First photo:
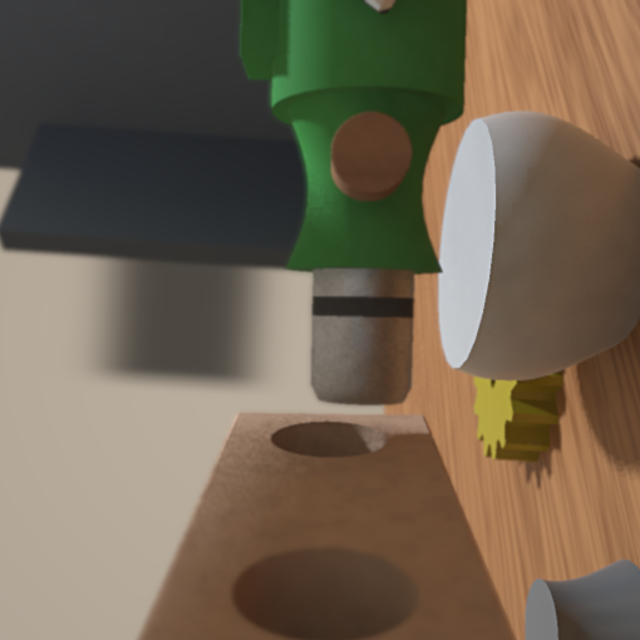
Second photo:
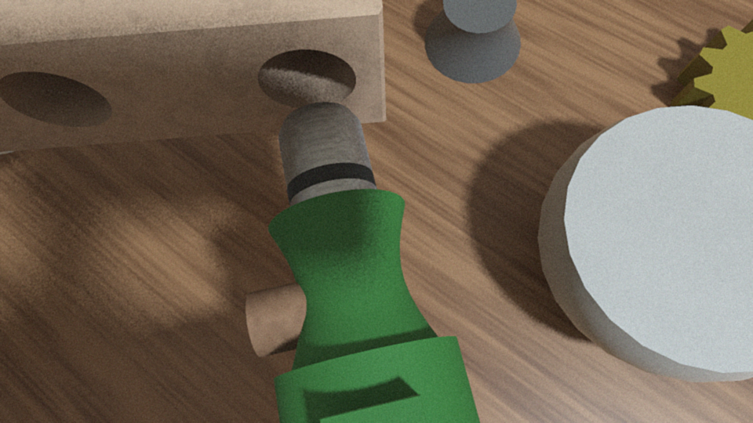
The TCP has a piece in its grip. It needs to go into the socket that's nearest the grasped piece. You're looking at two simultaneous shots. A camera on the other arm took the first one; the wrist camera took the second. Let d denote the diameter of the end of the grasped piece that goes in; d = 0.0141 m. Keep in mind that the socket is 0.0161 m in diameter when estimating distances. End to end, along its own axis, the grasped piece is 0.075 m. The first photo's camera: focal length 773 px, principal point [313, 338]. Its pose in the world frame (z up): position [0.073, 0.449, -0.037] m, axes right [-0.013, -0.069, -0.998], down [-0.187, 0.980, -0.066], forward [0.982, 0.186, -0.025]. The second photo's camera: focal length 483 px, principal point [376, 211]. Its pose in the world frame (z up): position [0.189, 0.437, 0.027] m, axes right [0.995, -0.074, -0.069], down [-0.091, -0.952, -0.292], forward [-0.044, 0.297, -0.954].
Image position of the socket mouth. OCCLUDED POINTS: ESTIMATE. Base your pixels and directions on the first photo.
[328, 438]

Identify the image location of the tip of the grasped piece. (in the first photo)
[360, 400]

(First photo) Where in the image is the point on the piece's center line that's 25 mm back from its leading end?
[364, 219]

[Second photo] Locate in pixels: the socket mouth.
[307, 81]

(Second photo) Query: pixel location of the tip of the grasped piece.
[318, 122]

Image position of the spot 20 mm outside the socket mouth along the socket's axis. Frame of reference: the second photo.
[310, 192]

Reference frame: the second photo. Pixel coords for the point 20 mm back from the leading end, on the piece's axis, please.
[340, 231]

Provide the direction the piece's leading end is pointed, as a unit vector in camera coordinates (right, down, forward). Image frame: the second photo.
[-0.22, -0.91, 0.34]

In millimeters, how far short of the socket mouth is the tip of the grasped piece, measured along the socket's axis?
5 mm

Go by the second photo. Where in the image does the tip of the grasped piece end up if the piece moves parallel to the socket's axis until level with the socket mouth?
[317, 96]

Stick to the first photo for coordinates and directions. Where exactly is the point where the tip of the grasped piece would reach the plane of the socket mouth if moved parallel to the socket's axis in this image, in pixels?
[359, 436]

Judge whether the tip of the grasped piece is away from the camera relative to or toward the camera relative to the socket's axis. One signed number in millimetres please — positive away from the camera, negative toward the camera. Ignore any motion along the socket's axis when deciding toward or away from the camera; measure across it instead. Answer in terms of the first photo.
1

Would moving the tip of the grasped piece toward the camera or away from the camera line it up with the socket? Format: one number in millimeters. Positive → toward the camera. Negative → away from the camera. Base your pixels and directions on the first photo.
1

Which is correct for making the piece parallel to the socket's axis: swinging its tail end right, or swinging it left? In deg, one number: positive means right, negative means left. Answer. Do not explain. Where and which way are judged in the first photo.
0

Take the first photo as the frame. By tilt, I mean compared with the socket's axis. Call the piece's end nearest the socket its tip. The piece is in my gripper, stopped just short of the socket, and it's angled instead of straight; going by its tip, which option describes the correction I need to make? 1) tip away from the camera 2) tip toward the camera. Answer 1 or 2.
1

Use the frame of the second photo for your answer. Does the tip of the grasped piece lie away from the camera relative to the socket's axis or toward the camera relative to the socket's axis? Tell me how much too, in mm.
4 mm away

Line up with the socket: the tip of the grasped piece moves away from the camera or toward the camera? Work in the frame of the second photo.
Toward
